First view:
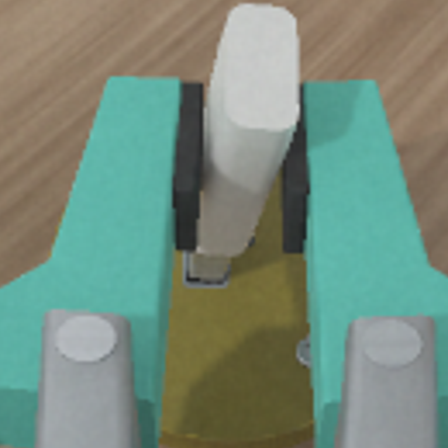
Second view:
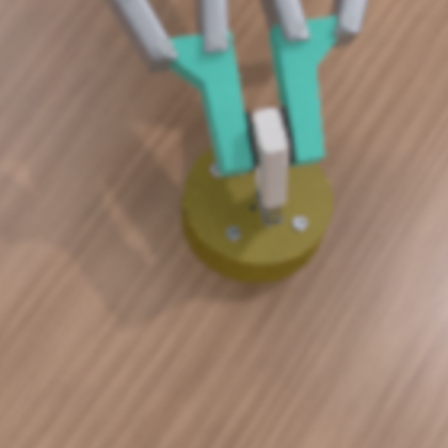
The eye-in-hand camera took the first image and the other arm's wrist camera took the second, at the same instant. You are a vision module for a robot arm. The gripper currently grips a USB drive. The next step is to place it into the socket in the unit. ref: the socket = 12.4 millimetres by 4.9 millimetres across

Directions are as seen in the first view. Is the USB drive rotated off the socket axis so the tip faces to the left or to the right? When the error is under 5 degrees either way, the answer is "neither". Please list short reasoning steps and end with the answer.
Tip at (207, 237)
30 mm back along its center line: (240, 135)
If it were straight, that would be at (200, 135)
The difference has a component of 39.7 px to the right
At about 9.43 px/mm, that's 39.7 / 9.43 = 4.2 mm
Its rear end leans asin(4.2 / 30) = 8° that way, so its tip points to the left
Answer: Left
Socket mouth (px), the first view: (207, 240)
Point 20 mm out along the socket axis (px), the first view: (202, 178)
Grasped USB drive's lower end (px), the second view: (269, 205)
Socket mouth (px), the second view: (269, 205)
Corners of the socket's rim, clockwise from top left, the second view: (257, 190), (272, 187), (281, 221), (266, 223)
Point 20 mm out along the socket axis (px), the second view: (279, 172)
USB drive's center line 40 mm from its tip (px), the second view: (270, 138)
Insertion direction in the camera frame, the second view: [0.03, 0.44, 0.90]
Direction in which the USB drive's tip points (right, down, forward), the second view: [0.16, 0.40, 0.90]
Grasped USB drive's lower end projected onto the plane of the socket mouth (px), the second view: (269, 206)
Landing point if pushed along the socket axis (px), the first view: (207, 239)
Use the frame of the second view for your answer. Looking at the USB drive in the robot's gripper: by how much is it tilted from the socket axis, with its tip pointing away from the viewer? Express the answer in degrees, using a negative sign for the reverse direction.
4
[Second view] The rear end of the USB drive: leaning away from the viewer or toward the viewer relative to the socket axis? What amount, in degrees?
Toward, 4 degrees
